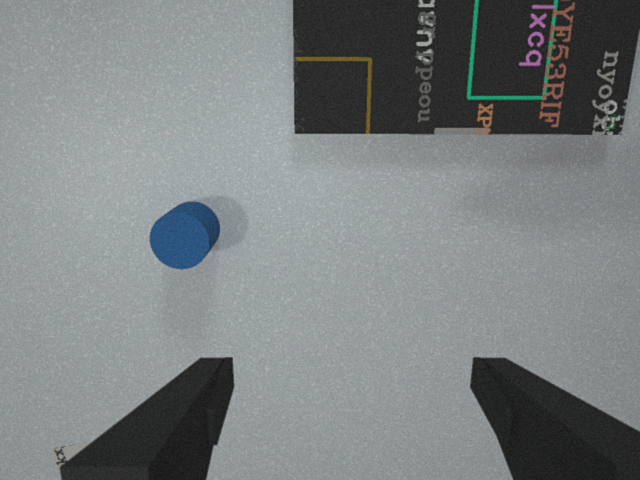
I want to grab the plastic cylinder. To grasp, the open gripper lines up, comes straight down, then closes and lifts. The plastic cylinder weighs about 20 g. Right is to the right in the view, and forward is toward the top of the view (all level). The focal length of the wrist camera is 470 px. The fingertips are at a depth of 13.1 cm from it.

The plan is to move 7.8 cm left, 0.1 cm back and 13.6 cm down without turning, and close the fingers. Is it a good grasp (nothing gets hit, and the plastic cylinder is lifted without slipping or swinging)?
Yes.

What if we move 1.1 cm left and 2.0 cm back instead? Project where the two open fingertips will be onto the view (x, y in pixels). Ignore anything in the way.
(200, 433) and (428, 432)

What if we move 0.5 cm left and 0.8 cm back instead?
(216, 397) and (449, 397)

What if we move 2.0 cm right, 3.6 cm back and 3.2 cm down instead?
(308, 410) and (489, 410)

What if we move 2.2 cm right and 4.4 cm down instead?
(314, 307) and (493, 307)
